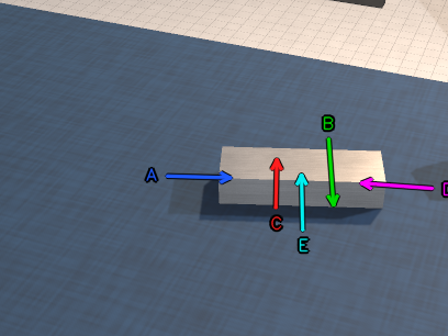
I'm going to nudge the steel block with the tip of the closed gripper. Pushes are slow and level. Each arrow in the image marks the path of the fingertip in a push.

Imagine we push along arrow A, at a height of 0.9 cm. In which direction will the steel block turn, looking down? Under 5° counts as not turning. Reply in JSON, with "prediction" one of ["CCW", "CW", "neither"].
{"prediction": "neither"}
